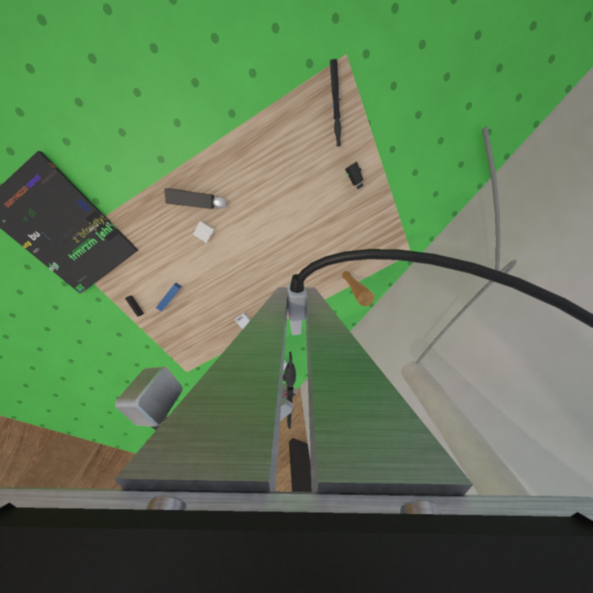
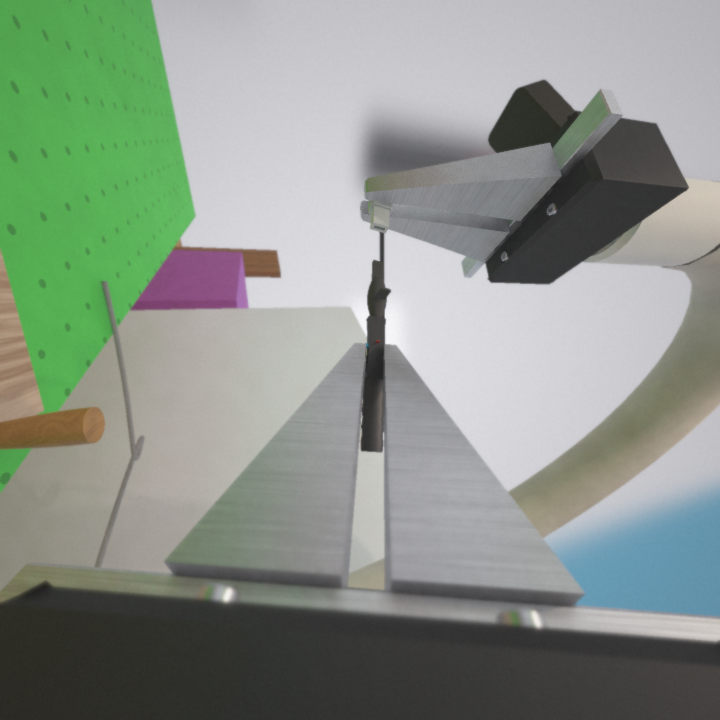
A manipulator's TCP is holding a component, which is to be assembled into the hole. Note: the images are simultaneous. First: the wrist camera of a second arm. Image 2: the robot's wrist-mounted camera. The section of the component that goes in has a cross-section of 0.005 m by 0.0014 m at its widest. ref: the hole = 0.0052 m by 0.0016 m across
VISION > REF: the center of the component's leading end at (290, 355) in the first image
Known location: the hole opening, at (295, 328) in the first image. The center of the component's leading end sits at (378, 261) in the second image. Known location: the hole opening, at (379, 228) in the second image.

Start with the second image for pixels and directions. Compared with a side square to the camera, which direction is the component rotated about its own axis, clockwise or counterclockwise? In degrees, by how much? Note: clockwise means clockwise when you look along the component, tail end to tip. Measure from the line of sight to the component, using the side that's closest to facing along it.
Unclear from this view: somewhere between 35° clockwise and 6° clockwise. I'd look again from closer, or from another side.

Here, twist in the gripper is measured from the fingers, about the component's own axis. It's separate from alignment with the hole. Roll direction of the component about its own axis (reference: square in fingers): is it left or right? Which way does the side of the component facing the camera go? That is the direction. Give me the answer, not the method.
right

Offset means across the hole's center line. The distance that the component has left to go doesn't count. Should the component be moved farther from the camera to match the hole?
Yes
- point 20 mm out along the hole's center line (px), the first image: (294, 355)
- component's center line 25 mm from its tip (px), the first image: (290, 381)
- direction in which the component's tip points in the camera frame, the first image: [0.03, -0.80, -0.60]
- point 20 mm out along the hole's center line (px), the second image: (378, 263)
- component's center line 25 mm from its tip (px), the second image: (376, 312)
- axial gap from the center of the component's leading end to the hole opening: 20.6 mm
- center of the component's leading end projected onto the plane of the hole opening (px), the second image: (379, 224)
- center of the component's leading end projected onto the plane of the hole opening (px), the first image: (291, 327)

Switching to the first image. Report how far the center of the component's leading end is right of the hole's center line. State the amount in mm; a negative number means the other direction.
-2.1
